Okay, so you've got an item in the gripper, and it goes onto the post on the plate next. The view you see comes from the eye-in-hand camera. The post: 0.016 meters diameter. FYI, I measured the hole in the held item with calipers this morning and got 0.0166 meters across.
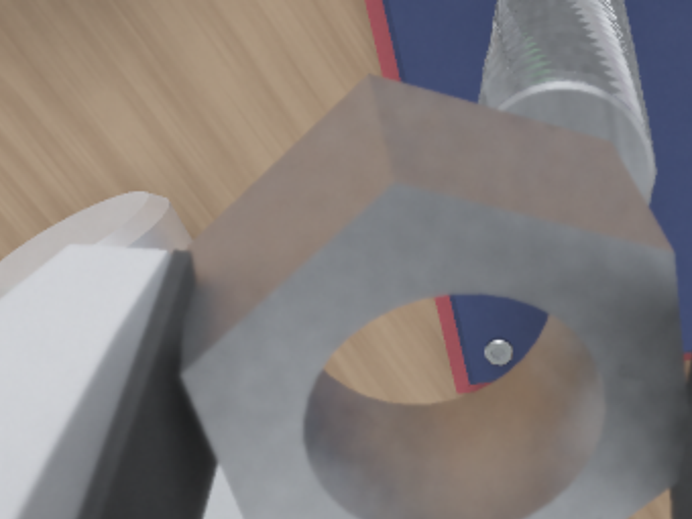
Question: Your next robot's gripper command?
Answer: Swing the item's back end 12° left and 5° closer to the camera, pivoting on its leading end. Move the item 0.89 cm right and 0.17 cm farther from the camera. Then guide it straight on.
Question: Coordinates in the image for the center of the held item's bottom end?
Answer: [425, 296]
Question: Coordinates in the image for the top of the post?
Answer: [561, 176]
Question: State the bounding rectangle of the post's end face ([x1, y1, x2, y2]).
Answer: [474, 88, 648, 257]
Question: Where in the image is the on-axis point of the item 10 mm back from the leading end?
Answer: [447, 388]
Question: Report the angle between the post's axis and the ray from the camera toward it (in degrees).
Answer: 20°
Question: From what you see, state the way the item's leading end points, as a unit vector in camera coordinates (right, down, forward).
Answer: [-0.16, -0.63, 0.76]
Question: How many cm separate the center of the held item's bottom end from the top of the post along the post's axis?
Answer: 2.93 cm
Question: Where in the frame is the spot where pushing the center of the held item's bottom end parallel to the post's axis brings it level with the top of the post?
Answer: [456, 145]
